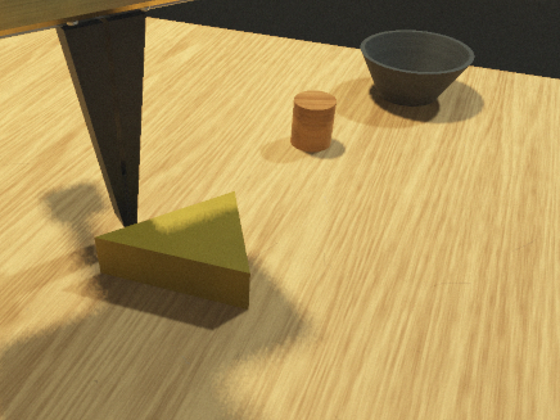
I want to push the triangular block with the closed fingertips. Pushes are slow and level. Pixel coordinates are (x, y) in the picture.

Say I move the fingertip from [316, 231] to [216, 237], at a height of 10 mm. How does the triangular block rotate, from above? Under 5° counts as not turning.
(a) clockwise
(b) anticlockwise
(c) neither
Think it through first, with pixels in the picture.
In the picture, it goes mostly left.
The center of mass is at [193, 249]. Projected to the push's height, it's at [193, 254].
The push's line passes above the center of mass.
Pushing left, above the center of mass, turns it counterclockwise.
Answer: b
